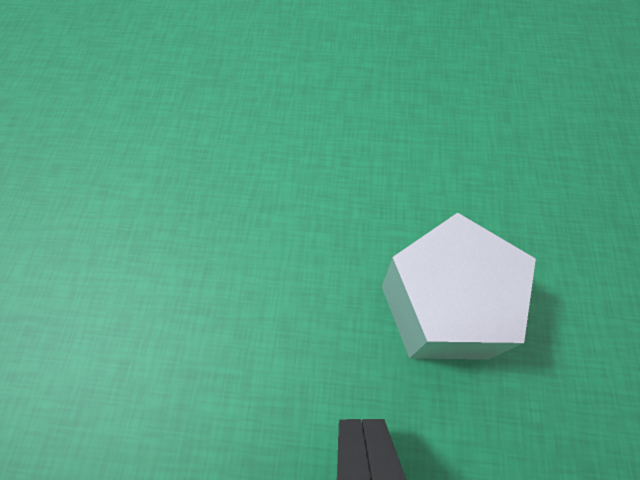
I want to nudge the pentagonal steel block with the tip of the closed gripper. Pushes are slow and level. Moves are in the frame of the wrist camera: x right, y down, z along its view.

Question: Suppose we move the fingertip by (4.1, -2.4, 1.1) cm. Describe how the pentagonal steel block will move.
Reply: It slides, and turns counterclockwise by about 15° (seen from above).

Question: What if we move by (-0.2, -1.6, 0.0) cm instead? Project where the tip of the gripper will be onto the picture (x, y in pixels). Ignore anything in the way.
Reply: (355, 377)
